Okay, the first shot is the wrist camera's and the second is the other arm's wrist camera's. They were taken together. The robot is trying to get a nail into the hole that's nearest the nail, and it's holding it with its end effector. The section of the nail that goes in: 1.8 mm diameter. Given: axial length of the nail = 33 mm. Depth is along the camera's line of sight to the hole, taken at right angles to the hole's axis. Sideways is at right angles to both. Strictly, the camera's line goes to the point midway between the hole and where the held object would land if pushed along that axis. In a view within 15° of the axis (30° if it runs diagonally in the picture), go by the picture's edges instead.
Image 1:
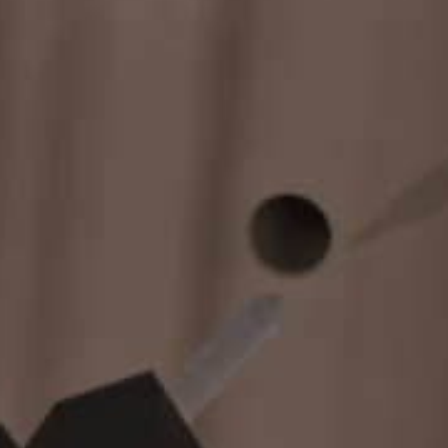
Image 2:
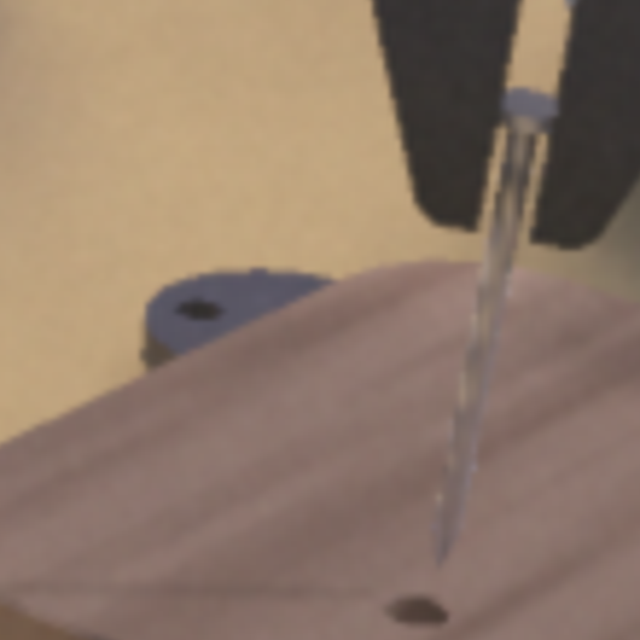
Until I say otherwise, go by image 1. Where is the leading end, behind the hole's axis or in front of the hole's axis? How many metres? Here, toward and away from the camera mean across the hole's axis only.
Behind, 0.0021 m
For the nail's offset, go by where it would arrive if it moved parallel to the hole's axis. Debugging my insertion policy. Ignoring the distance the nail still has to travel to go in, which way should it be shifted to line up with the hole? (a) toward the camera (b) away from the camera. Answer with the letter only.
a
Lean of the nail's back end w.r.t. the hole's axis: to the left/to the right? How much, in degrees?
Left, 6.4°
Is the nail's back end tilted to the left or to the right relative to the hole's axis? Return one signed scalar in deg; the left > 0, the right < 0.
+6.4
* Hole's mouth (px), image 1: x=289, y=235
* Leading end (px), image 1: x=280, y=297
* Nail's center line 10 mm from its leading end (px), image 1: x=212, y=366
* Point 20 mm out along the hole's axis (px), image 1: x=191, y=400
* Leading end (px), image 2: x=438, y=567
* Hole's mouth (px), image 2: x=417, y=609
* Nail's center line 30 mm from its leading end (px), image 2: x=521, y=142
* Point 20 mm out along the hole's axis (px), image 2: x=449, y=317
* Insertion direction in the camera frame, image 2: [-0.07, 0.89, 0.45]
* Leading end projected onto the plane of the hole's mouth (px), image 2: x=435, y=596
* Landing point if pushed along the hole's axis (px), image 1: x=288, y=282
